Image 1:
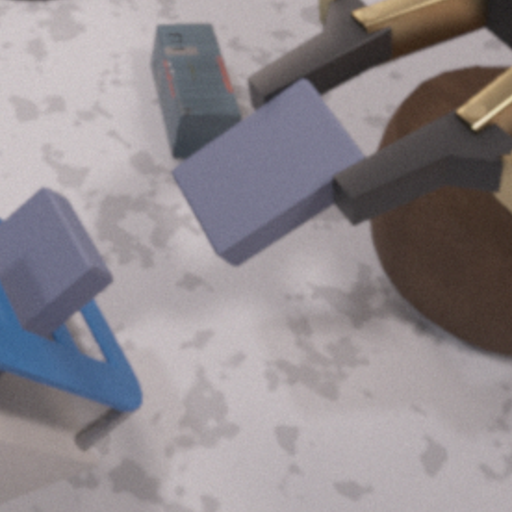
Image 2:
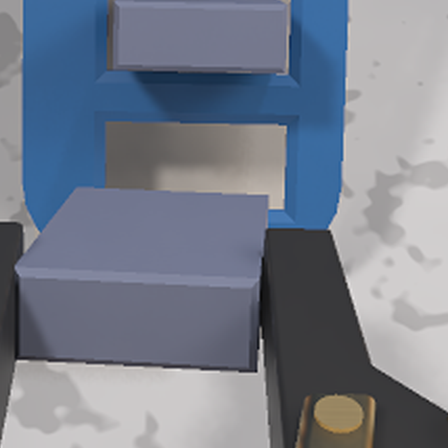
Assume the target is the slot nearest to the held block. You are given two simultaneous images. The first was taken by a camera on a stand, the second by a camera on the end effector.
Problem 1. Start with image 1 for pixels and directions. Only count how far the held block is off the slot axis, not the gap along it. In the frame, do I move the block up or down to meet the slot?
up
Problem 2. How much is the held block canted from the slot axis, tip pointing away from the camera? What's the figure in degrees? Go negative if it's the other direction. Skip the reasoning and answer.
1
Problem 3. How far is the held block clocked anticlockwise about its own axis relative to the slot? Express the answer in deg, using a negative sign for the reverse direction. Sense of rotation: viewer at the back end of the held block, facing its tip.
0
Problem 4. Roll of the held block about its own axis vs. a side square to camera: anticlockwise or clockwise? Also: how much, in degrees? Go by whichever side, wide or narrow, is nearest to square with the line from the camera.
clockwise, 30°
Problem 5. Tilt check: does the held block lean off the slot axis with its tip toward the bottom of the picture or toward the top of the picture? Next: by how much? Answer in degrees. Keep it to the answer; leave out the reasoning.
up, 6°
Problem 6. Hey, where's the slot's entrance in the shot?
(72, 307)
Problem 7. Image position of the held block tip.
(200, 219)
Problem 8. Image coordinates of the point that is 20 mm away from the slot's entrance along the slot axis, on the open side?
(127, 261)
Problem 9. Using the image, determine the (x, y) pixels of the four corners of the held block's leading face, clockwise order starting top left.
(172, 175), (187, 187), (231, 265), (215, 254)
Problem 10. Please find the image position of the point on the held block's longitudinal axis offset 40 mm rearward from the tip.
(332, 130)
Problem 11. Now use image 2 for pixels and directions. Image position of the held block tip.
(172, 226)
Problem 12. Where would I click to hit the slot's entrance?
(195, 167)
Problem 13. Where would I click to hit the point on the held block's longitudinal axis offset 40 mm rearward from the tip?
(136, 314)
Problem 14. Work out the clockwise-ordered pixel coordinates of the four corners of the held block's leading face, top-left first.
(83, 192), (262, 199), (260, 261), (83, 253)
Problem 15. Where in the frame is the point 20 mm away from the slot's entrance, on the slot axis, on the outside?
(196, 188)
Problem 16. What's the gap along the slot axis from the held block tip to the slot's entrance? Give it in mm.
42.6 mm
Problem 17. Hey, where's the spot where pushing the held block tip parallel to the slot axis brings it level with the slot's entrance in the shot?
(174, 174)
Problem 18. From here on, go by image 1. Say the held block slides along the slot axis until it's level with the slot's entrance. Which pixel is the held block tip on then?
(81, 319)
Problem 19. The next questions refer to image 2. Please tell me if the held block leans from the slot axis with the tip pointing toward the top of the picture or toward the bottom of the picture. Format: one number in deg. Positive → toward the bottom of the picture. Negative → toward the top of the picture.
-2
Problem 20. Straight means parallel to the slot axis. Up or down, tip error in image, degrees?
Up 2°
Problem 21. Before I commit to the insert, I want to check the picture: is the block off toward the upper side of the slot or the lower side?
It's off toward the lower side in the picture.
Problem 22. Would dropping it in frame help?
No
